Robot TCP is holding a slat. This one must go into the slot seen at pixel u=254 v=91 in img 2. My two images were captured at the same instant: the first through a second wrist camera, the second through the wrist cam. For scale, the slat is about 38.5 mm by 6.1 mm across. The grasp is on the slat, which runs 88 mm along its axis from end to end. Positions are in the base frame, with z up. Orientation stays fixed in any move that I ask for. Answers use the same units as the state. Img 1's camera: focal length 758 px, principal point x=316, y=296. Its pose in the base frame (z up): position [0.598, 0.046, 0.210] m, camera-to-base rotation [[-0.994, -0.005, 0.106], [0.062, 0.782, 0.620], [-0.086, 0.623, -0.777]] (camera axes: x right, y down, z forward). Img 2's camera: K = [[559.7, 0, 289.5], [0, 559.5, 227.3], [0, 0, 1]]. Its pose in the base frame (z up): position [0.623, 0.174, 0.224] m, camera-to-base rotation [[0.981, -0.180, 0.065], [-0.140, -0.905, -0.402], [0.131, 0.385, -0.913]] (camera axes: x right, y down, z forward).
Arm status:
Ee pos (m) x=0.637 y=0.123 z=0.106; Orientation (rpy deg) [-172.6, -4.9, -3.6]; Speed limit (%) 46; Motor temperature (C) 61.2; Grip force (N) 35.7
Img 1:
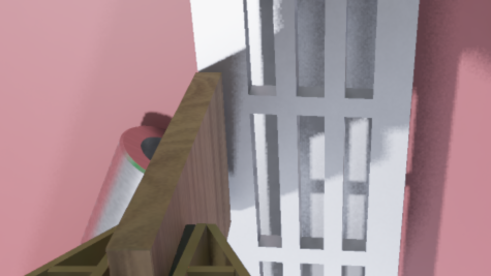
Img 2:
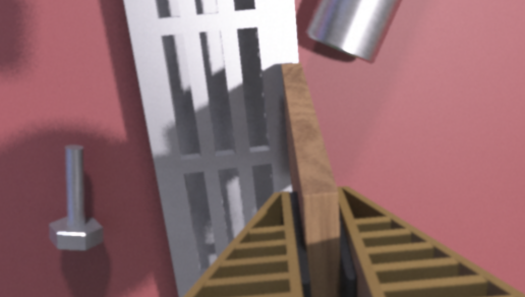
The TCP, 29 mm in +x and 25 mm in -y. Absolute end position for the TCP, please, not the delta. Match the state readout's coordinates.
x=0.666 y=0.098 z=0.106
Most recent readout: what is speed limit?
46%
